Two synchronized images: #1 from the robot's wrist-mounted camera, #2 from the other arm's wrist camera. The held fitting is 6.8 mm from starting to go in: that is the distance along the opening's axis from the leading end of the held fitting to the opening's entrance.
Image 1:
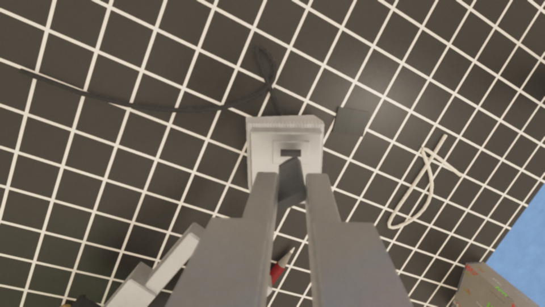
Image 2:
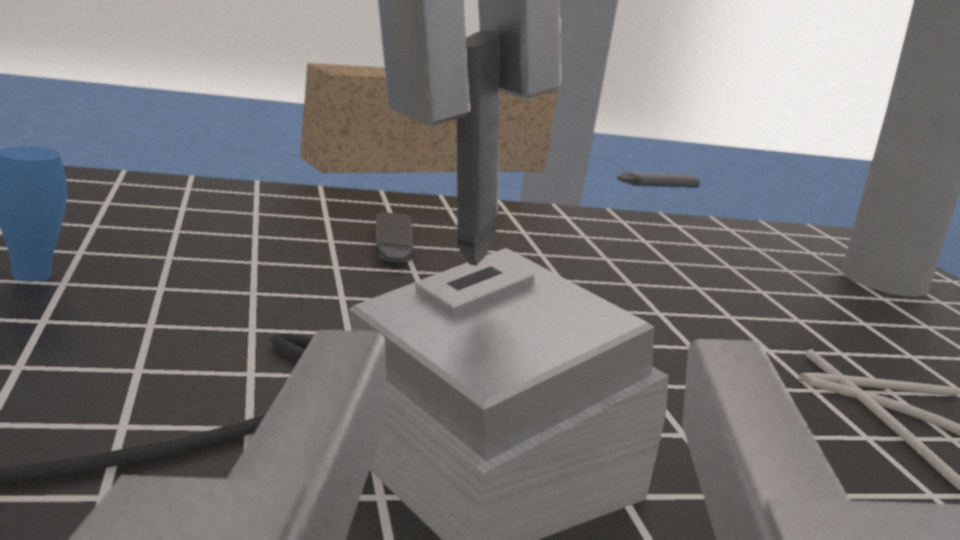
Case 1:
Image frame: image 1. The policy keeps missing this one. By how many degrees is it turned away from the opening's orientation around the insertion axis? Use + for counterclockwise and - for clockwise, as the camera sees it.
29°
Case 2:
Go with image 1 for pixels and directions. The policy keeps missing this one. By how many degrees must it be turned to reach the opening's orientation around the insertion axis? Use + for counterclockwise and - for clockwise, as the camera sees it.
-29°
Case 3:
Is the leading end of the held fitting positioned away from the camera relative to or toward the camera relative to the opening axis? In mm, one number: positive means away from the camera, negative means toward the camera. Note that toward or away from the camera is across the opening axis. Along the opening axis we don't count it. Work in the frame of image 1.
+3.0
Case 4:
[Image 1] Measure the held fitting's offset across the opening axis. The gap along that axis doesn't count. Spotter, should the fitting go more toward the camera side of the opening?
Yes
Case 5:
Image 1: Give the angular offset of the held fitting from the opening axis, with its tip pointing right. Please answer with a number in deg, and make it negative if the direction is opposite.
-2
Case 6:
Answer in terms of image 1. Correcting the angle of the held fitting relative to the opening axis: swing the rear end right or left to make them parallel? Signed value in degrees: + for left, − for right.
+2
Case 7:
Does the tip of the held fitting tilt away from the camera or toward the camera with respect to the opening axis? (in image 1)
toward
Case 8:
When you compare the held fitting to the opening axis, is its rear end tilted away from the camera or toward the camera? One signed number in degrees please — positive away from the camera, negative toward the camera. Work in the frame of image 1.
+2
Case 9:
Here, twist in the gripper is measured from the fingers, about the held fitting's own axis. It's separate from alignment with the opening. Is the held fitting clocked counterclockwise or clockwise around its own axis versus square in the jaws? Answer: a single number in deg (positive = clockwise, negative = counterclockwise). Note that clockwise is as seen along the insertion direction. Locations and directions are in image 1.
-29
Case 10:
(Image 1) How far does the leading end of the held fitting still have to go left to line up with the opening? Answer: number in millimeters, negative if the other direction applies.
-1.0
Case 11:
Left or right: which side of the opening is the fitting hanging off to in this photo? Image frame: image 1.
left
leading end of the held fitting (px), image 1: (289, 160)
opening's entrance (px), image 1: (290, 153)
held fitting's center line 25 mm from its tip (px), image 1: (290, 174)
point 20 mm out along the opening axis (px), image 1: (290, 162)
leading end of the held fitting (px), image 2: (477, 260)
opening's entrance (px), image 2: (474, 278)
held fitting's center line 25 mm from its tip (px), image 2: (477, 172)
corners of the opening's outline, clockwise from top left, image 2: (445, 283), (490, 265), (503, 273), (457, 291)
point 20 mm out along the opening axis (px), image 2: (471, 210)
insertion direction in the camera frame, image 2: [0.04, 0.89, 0.46]
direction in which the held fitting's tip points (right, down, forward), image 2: [0.00, 0.89, 0.46]
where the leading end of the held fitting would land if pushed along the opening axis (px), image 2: (478, 283)
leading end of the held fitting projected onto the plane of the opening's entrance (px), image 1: (289, 156)
